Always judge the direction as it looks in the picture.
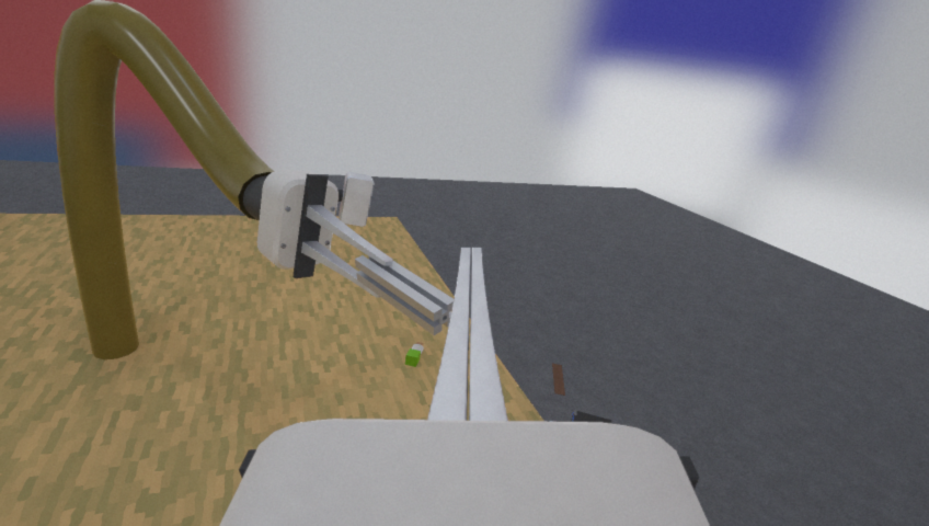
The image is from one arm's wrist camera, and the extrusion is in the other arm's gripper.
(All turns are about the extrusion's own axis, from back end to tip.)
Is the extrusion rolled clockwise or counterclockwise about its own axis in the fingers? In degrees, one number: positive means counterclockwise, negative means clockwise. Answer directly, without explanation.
+18
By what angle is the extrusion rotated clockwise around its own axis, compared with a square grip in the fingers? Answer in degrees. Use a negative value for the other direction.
-18
